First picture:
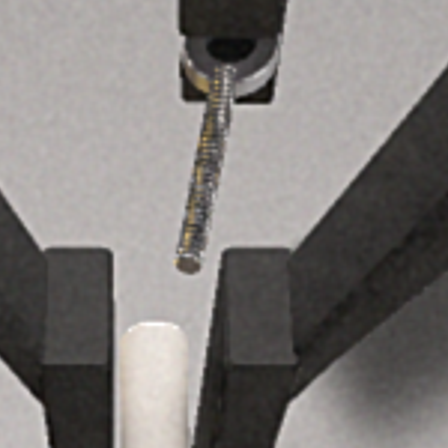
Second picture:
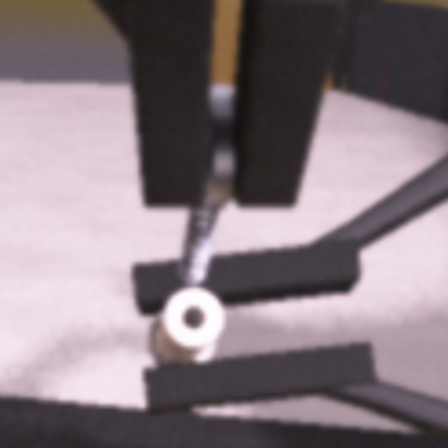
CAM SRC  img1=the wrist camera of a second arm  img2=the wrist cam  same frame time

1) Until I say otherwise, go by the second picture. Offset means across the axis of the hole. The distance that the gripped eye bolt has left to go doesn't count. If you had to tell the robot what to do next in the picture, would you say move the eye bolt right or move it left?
I'd say move it right.
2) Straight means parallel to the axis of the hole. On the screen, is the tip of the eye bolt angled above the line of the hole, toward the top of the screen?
No
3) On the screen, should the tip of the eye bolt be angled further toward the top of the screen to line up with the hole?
Yes
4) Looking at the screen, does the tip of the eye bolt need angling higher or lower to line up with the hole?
Higher
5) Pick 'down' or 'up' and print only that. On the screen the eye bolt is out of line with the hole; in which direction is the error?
up
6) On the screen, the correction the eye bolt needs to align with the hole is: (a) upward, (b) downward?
(b) downward
